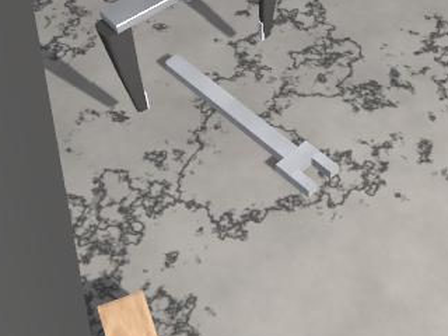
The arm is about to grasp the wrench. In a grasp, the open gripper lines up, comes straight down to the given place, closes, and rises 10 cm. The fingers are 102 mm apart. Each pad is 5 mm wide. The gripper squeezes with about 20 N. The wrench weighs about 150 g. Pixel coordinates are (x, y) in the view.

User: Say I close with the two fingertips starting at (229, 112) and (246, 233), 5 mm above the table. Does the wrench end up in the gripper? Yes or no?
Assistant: No
